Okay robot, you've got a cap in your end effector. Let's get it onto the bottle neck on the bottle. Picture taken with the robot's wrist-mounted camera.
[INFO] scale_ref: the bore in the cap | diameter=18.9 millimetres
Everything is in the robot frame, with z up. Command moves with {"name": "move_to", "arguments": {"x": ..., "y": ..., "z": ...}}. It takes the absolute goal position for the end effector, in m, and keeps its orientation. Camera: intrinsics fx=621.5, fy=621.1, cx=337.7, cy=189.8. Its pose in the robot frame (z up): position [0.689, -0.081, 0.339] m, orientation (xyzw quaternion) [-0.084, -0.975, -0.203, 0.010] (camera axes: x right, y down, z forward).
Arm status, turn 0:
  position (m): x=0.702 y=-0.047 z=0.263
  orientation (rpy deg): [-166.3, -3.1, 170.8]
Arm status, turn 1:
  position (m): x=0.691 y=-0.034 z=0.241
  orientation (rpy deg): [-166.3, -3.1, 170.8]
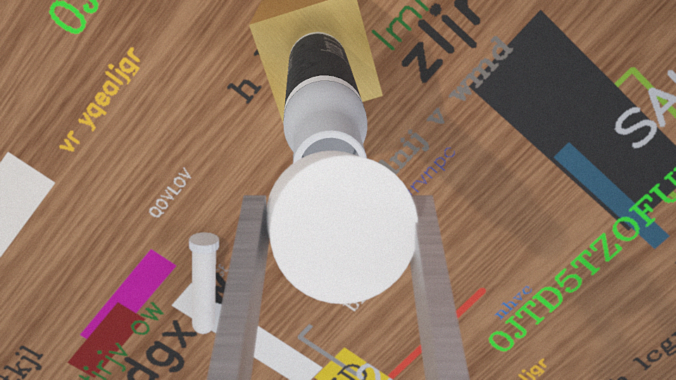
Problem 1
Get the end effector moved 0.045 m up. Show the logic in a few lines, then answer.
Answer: Now at x=0.691 y=-0.034 z=0.241
Move by x=0.000 y=0.000 z=0.045
x: 0.691 + 0.000 = 0.691
y: -0.034 + 0.000 = -0.034
z: 0.241 + 0.045 = 0.286
Final answer: {"name": "move_to", "arguments": {"x": 0.691, "y": -0.034, "z": 0.286}}

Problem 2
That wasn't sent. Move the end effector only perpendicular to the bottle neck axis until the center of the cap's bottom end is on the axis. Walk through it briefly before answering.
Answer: Now at x=0.691 y=-0.034 z=0.241
Move by x=-0.001 y=0.004 z=0.000
x: 0.691 - 0.001 = 0.690
y: -0.034 + 0.004 = -0.030
z: 0.241 + 0.000 = 0.241
Final answer: {"name": "move_to", "arguments": {"x": 0.690, "y": -0.030, "z": 0.241}}
